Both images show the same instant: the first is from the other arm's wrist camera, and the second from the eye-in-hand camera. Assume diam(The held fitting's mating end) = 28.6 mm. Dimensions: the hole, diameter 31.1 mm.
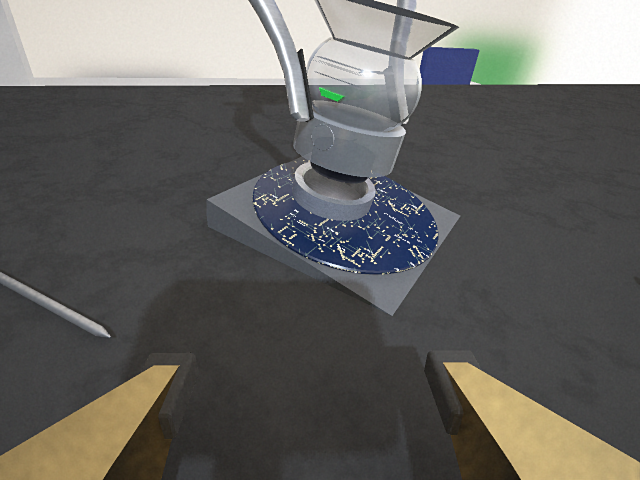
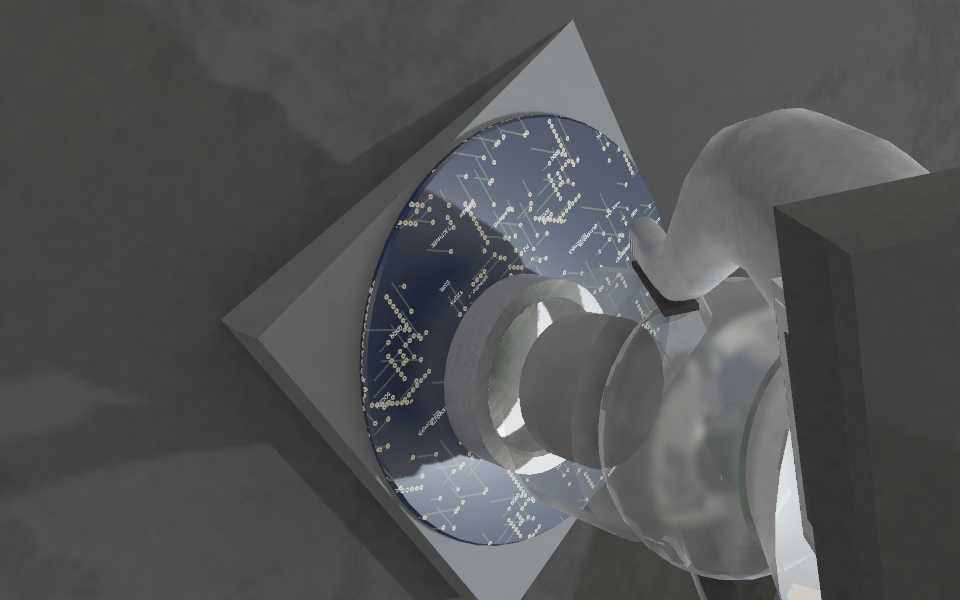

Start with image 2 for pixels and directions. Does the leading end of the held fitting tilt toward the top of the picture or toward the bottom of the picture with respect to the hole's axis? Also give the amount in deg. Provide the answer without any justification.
down, 1 degree

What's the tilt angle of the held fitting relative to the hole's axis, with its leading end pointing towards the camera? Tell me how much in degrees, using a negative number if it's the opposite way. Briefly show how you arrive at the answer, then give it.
If it were straight, the held fitting would be seen about 51° from end-on
It's seen about 45° from end-on
Its tail end leans 51 - 45 = 6° nearer to the camera, so its leading end points further from the camera
Final answer: -6
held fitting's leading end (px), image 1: x=339, y=170
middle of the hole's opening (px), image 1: x=335, y=181
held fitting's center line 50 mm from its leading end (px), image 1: x=370, y=53
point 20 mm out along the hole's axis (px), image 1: x=346, y=142
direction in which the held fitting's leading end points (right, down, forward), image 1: [-0.22, 0.82, 0.53]
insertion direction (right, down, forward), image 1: [-0.21, 0.76, 0.61]
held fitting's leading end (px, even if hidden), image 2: x=572, y=383
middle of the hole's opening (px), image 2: x=548, y=377
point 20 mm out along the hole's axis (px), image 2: x=627, y=400
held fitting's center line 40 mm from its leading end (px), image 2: x=744, y=428
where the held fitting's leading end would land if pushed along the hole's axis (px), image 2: x=549, y=376
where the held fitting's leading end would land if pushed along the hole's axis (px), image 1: x=336, y=181

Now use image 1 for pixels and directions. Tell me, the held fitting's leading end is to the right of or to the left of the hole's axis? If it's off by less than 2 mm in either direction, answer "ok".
ok
